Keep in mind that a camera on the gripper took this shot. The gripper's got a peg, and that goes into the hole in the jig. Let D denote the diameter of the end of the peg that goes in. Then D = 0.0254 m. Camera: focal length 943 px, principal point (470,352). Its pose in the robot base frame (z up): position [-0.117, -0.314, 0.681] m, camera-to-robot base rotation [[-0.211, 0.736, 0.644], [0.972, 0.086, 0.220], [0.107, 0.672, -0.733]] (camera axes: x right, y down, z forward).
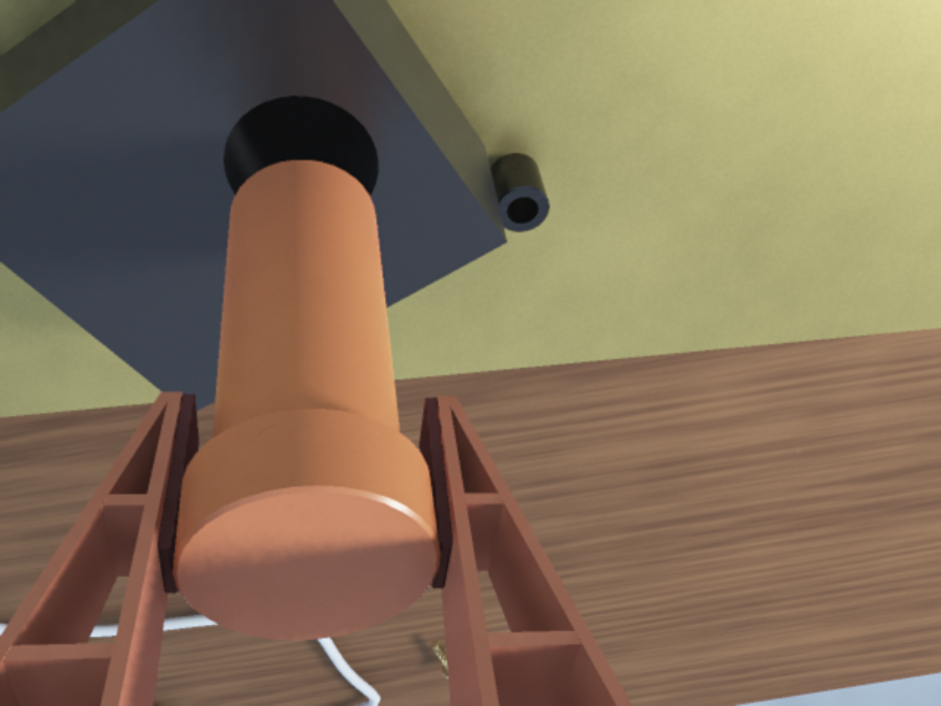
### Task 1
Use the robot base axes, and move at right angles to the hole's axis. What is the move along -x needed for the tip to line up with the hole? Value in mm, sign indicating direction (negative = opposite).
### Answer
+5.4
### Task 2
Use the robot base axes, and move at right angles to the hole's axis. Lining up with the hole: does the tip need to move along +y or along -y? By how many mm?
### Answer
-y, 1.0 mm
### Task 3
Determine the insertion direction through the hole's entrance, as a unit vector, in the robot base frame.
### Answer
[0.00, 0.00, -1.00]
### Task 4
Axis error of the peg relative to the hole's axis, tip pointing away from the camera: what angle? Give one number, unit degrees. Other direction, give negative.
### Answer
-1
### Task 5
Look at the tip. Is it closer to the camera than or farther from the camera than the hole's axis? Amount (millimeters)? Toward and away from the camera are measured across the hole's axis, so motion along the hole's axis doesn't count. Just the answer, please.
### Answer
Farther, 5.4 mm
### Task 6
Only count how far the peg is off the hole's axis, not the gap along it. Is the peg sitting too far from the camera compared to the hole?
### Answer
Yes
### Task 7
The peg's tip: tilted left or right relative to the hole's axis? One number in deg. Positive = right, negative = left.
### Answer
-2
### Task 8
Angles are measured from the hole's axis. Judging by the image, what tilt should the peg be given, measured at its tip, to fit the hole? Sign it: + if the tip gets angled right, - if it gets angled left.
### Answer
2°
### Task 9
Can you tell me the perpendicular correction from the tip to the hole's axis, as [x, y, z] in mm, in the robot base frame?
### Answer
[-5.4, -1.0, 0.0]
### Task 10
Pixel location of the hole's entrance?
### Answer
(302,166)
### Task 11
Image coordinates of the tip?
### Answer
(303,215)
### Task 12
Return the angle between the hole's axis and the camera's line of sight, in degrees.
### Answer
31°
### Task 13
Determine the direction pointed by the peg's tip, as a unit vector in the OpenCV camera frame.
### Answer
[-0.14, -0.68, 0.72]
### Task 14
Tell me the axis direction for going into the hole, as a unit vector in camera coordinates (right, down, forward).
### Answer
[-0.11, -0.67, 0.73]
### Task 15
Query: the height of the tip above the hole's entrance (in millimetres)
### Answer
7.7 mm
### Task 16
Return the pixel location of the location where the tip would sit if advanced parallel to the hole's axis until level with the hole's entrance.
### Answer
(304,192)
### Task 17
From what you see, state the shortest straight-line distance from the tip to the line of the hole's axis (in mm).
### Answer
5.4 mm
